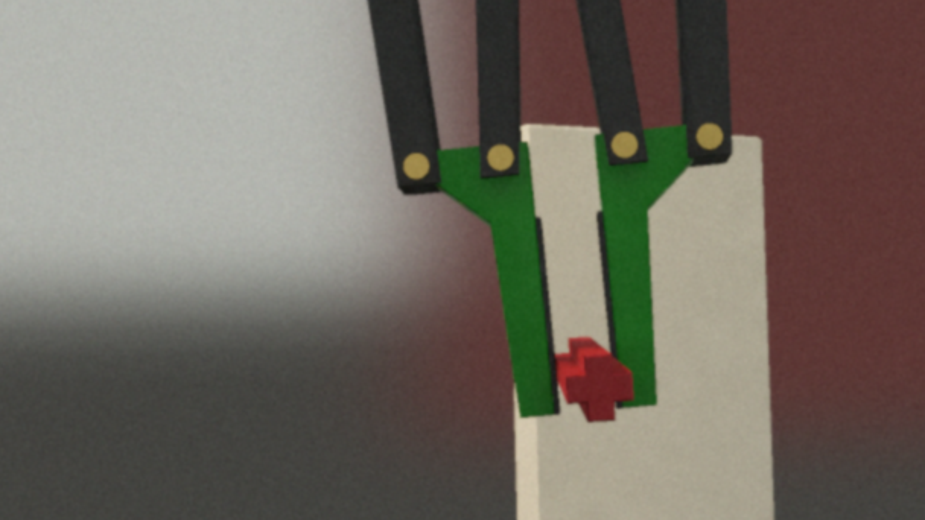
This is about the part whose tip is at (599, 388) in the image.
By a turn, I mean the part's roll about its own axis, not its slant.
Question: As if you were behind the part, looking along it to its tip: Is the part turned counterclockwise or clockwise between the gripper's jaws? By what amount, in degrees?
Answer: counterclockwise, 2 deg
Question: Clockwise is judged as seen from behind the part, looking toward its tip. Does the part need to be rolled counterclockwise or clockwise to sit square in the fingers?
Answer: clockwise
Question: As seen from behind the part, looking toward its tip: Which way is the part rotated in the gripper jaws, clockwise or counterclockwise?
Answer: counterclockwise
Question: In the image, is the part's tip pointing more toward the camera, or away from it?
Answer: toward
